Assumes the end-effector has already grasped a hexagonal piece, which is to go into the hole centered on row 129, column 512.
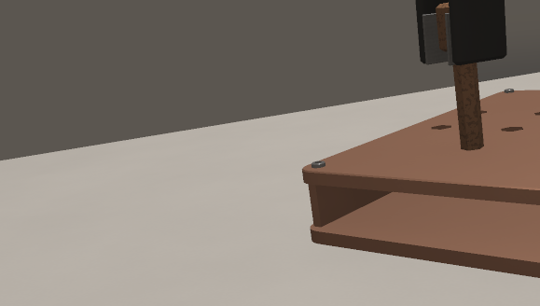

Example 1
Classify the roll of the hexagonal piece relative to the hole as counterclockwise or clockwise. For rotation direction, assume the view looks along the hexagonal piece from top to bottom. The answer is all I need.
Clockwise

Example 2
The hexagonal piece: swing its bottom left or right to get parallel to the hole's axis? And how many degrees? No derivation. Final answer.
1° left

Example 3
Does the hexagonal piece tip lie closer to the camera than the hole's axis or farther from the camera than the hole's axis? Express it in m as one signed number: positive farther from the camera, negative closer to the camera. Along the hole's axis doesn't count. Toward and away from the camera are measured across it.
-0.0255

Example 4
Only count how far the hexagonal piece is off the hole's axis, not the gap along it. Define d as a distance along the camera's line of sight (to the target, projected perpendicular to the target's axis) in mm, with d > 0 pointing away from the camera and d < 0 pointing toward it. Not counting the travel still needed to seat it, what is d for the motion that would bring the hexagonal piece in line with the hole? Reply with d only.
25.5
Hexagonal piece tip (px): (472, 147)
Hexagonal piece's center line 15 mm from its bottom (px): (468, 99)
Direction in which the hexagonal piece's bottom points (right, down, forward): [0.13, 0.94, 0.31]
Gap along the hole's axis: 0.0003 m
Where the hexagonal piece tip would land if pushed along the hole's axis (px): (472, 148)
